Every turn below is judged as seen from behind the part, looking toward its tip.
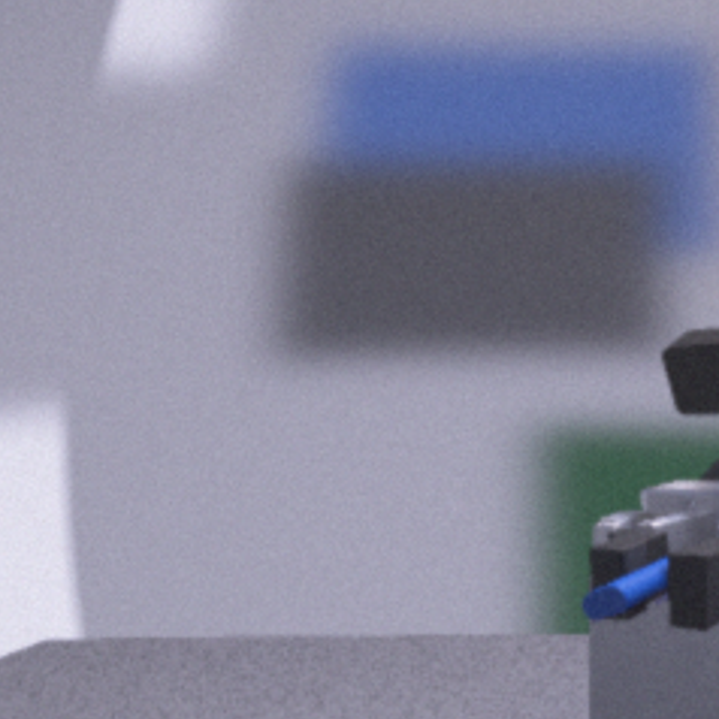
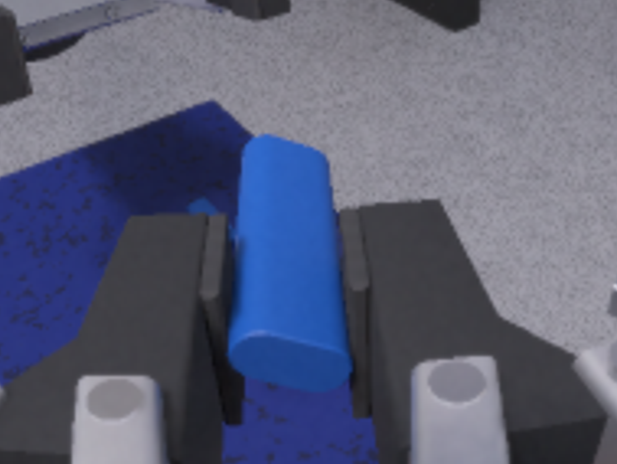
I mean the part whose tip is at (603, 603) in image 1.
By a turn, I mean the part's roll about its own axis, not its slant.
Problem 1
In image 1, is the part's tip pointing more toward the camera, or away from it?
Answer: toward
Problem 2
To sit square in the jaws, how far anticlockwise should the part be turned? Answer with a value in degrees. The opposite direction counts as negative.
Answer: 24
